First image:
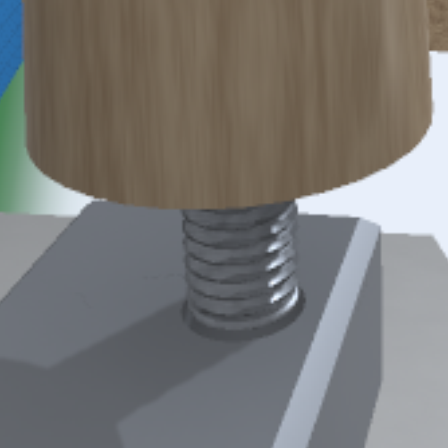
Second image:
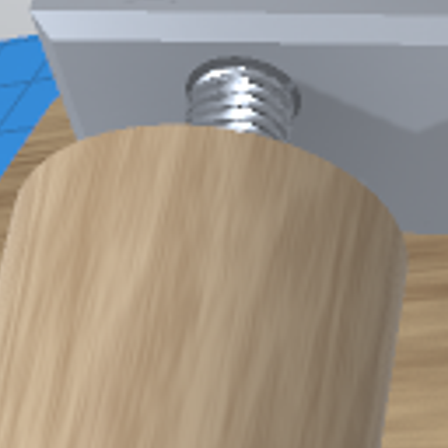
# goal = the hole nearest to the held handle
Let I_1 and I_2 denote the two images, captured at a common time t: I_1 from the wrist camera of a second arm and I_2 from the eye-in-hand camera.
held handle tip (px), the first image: (243, 299)
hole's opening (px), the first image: (243, 304)
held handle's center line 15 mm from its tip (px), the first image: (237, 141)
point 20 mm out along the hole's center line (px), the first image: (235, 91)
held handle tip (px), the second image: (243, 99)
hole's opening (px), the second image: (243, 96)
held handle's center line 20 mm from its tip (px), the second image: (210, 274)
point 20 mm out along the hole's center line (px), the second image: (211, 269)
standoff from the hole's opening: 0 mm
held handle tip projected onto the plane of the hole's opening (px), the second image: (243, 96)
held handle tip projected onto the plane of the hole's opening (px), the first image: (243, 304)
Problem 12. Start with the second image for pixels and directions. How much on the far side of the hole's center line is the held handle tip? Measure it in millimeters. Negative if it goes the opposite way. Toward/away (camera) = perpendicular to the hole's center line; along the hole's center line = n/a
0
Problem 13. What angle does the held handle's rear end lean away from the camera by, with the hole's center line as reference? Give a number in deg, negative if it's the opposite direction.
0
